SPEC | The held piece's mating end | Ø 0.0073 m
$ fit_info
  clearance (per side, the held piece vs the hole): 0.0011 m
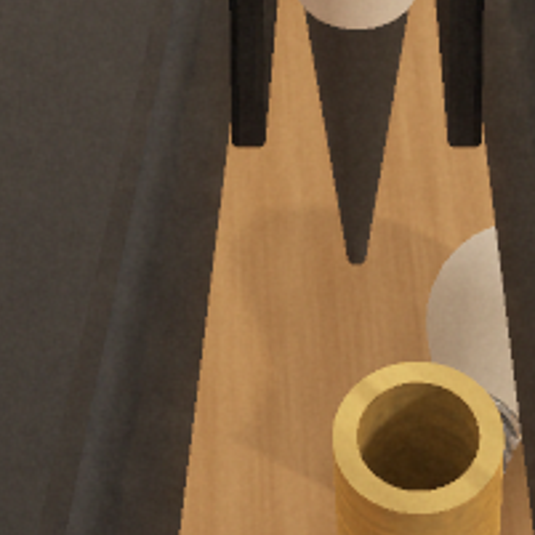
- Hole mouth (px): (418,435)
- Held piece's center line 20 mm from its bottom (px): (356,107)
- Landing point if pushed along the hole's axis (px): (359,346)
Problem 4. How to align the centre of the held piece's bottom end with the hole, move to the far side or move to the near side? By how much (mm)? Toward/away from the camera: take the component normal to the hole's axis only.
8 mm to the near side
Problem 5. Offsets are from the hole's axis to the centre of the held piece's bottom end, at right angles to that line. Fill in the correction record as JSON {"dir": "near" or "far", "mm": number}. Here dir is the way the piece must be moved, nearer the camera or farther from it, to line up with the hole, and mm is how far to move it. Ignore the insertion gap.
{"dir": "near", "mm": 8}
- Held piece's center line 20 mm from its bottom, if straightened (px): (351,87)
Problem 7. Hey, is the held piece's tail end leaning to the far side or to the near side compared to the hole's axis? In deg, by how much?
5 degrees to the near side
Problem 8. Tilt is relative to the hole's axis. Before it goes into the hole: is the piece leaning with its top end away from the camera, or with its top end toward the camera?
toward
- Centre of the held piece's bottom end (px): (356,257)
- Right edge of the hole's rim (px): (479,435)
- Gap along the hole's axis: 12 mm
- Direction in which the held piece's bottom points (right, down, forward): [0.00, 0.67, 0.74]
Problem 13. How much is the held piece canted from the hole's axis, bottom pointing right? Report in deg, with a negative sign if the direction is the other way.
-1
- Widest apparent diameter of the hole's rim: 123 px
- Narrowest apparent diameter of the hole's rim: 108 px
